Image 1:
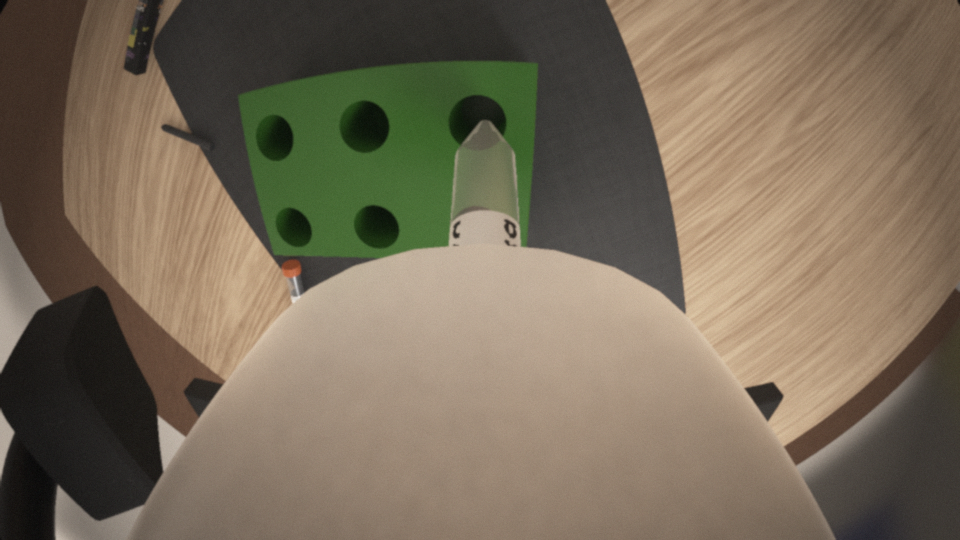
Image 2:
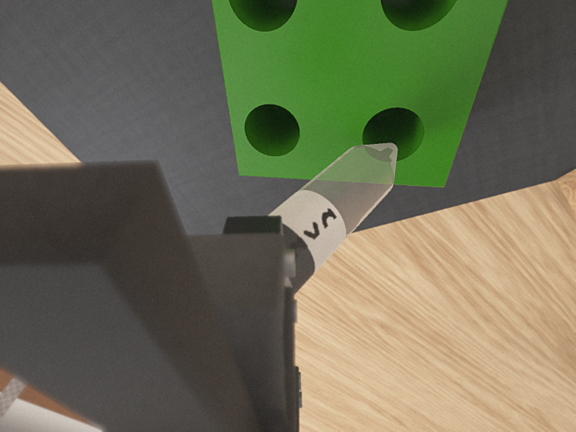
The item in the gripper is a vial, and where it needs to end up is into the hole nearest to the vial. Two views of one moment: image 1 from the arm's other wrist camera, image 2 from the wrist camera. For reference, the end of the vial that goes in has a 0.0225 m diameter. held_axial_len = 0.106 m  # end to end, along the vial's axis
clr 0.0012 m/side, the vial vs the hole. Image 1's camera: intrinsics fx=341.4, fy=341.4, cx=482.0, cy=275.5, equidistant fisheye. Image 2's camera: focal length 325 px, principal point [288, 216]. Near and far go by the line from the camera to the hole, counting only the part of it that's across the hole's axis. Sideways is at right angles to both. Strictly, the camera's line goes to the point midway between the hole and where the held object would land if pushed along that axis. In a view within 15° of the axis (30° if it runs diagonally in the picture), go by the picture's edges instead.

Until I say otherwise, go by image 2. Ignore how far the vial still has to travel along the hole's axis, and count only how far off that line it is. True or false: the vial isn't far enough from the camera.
False
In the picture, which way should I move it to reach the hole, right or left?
right
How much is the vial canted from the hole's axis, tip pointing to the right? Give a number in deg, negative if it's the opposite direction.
30
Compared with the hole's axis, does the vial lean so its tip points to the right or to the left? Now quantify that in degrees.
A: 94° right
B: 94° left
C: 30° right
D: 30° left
C
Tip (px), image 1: [485, 125]
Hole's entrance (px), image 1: [477, 123]
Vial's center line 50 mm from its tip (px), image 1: [484, 223]
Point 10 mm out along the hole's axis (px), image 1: [475, 126]
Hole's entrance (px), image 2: [392, 136]
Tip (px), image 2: [391, 149]
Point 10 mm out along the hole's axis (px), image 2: [394, 148]
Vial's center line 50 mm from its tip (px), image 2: [321, 215]
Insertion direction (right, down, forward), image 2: [0.15, -0.65, 0.75]
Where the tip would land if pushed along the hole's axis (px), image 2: [390, 144]
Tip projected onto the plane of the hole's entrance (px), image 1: [485, 123]
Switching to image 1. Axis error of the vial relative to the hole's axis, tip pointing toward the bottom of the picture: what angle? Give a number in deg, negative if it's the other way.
-31
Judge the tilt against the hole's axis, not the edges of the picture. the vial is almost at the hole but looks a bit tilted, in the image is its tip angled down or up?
its tip is angled up.
